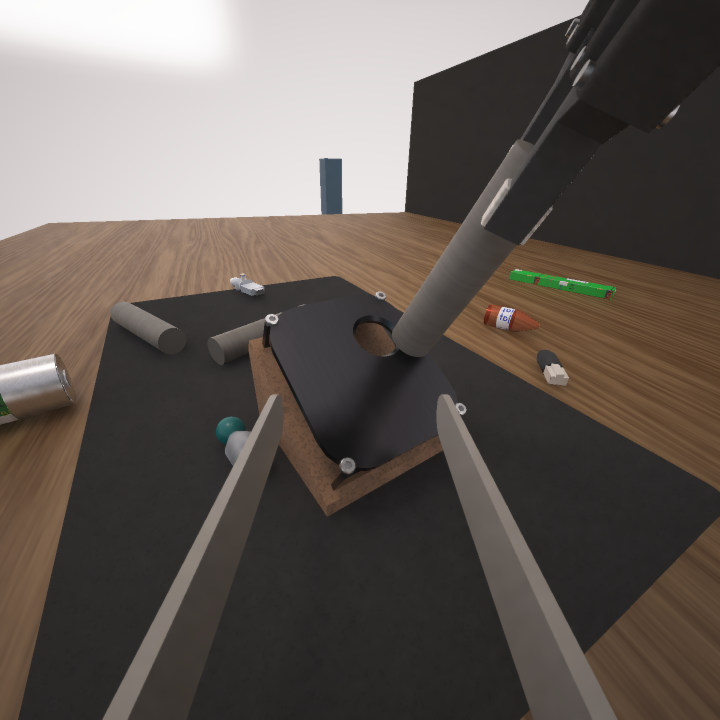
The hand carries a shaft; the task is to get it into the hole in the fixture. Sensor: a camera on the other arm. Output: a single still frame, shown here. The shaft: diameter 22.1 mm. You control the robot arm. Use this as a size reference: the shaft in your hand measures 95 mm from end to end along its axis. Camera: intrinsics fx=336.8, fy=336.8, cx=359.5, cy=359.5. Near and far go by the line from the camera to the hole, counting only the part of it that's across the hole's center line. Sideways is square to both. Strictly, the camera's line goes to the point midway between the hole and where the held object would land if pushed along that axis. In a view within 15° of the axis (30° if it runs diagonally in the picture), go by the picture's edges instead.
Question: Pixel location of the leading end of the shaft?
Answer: (410, 340)
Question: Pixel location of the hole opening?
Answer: (377, 335)
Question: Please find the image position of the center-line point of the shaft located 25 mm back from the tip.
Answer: (435, 307)
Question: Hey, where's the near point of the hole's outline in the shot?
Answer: (368, 348)
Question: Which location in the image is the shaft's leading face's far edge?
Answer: (417, 329)
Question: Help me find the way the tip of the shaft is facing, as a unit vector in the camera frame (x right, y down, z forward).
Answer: [-0.36, 0.59, 0.73]
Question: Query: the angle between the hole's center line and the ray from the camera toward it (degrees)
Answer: 44°
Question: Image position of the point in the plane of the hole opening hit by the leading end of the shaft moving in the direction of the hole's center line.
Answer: (408, 343)
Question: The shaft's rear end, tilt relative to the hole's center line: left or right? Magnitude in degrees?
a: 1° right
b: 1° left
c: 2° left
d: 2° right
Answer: d
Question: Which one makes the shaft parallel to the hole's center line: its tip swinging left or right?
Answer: Right
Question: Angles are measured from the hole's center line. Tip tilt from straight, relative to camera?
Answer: 5° toward the camera.
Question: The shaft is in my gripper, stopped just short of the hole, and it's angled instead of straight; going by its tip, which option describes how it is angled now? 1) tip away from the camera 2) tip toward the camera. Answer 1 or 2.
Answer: 2
